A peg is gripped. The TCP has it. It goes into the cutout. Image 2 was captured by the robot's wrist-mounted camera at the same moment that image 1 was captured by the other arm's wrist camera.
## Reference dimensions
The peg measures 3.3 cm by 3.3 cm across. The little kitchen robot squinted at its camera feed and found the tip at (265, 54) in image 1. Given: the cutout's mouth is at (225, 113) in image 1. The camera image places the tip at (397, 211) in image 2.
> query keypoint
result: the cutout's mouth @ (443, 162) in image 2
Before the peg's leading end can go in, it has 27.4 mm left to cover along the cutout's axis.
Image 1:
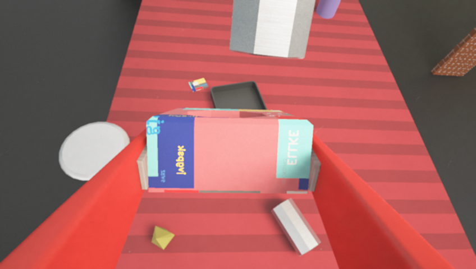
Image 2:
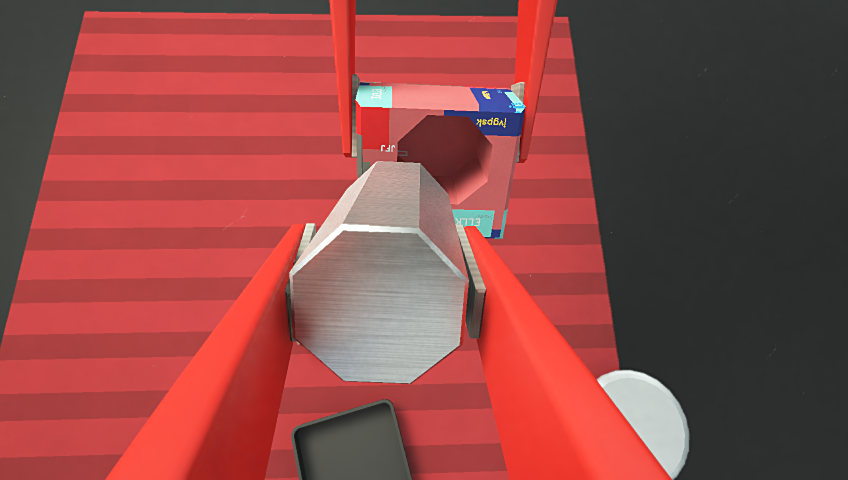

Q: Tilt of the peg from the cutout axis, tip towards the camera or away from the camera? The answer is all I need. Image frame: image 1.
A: Away
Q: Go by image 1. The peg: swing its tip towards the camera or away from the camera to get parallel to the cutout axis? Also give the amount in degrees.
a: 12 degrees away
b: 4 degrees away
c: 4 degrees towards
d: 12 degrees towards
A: d
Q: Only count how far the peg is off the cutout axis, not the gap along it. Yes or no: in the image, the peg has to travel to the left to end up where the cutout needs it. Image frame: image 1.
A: Yes
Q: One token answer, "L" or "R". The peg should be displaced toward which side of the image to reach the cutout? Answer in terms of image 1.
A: L
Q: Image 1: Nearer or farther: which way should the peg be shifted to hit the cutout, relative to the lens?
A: Nearer
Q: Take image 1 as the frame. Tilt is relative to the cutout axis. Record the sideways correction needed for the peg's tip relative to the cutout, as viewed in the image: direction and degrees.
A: Right, 5°
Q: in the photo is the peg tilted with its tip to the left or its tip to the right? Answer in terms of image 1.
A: left
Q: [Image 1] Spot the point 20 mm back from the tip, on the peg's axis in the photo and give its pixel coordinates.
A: (271, 5)
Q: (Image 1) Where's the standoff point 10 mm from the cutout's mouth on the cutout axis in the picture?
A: (225, 91)
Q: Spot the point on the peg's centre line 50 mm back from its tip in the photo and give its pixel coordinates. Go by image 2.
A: (386, 270)
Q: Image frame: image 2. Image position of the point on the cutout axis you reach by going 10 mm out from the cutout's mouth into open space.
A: (446, 172)
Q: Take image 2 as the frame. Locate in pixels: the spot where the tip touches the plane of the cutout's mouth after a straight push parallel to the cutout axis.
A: (396, 177)
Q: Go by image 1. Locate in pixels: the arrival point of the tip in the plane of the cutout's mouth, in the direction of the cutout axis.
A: (262, 113)
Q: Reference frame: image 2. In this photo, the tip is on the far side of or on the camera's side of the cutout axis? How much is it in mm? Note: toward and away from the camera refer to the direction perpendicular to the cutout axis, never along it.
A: Far side, 3.6 mm
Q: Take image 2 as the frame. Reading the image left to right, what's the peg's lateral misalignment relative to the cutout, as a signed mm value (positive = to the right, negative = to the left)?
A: -18.6 mm
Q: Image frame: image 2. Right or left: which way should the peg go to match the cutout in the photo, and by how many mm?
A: Right, 18.6 mm
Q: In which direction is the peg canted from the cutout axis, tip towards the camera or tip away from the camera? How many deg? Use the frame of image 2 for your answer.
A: Away, 13 degrees
